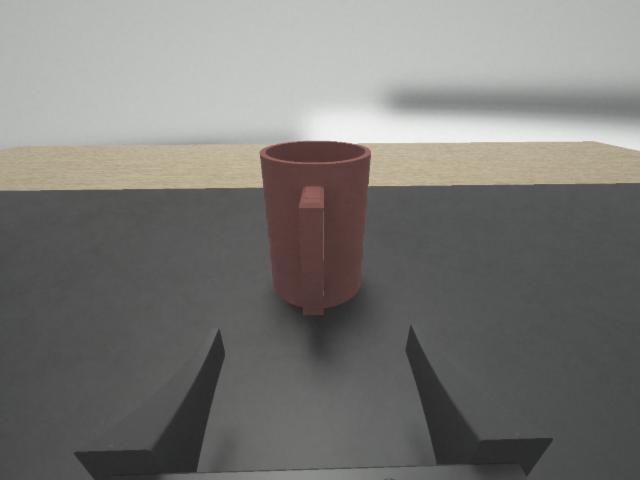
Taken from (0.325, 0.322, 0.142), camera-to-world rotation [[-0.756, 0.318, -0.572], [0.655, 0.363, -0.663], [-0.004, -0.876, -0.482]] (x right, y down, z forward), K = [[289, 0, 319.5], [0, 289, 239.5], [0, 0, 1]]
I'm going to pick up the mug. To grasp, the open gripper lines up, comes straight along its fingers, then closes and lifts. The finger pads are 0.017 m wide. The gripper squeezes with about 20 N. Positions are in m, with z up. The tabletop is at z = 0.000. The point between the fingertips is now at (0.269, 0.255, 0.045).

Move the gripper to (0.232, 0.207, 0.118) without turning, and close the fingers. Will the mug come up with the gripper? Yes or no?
No
